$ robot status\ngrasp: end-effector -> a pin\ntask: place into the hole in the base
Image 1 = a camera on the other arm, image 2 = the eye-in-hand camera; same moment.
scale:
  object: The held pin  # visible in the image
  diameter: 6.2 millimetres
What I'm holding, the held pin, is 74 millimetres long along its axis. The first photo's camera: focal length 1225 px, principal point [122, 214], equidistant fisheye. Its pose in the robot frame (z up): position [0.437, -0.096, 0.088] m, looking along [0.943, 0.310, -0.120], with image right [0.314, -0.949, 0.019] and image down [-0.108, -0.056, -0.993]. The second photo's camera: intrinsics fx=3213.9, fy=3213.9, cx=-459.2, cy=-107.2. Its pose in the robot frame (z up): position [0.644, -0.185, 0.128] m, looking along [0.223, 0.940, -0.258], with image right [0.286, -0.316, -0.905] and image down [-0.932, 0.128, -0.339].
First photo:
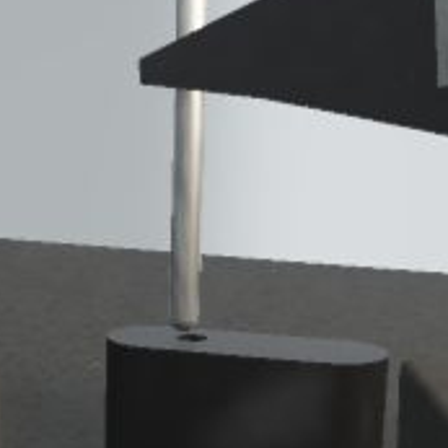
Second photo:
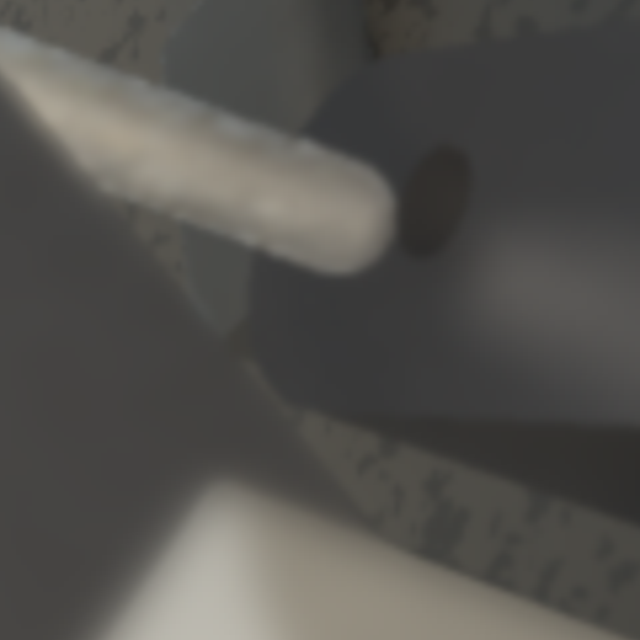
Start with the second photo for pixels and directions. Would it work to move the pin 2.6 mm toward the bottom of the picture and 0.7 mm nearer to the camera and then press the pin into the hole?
Not yet. That move goes the wrong way. Shift the pin 2.6 mm toward the top of the picture and 0.7 mm nearer to the camera. Then slide it straight in.
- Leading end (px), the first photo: [183, 331]
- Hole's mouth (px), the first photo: [191, 337]
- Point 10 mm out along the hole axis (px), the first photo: [193, 291]
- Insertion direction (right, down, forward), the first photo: [-0.02, 0.99, 0.12]
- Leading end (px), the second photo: [383, 232]
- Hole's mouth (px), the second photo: [433, 201]
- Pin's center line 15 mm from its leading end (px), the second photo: [151, 145]
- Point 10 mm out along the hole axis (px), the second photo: [280, 143]
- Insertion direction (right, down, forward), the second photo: [0.90, 0.34, 0.26]
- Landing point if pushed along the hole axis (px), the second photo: [410, 242]
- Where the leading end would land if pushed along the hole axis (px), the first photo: [183, 339]
